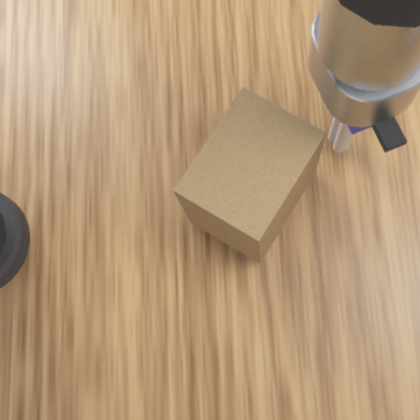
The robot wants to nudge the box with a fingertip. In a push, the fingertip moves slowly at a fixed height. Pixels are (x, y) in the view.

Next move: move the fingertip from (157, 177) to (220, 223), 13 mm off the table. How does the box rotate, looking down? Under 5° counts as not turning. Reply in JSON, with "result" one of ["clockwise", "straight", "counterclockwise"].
{"result": "counterclockwise"}
